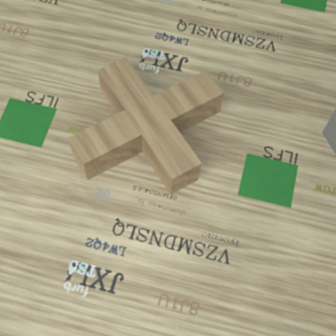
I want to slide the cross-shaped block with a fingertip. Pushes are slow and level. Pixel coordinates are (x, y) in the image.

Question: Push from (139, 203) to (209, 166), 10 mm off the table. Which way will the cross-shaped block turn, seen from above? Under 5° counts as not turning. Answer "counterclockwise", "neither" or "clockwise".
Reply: counterclockwise
